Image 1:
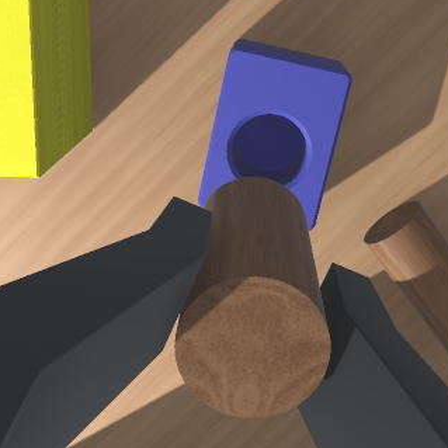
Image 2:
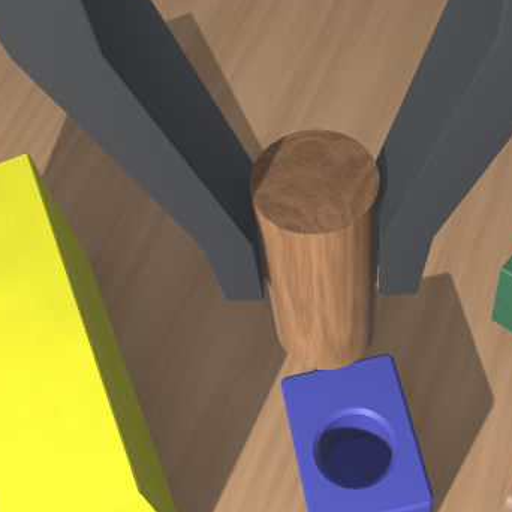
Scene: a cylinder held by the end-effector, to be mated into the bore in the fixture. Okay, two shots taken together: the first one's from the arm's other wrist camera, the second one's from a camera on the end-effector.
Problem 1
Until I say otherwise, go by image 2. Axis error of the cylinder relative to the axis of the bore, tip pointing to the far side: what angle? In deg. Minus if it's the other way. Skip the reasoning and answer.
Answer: +1

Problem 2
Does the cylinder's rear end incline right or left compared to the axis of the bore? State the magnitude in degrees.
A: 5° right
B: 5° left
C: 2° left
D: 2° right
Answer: D

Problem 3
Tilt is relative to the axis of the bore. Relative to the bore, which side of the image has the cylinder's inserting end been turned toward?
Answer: Left
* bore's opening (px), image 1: [269, 152]
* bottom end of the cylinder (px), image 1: [252, 229]
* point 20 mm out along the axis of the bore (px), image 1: [268, 166]
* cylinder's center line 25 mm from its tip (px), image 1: [252, 270]
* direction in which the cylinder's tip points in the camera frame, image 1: [-0.01, -0.29, 0.96]
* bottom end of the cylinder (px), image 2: [326, 324]
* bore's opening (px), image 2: [355, 447]
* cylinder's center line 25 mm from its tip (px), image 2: [321, 271]
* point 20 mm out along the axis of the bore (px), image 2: [352, 424]
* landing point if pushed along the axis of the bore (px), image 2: [344, 447]
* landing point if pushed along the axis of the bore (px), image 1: [259, 148]
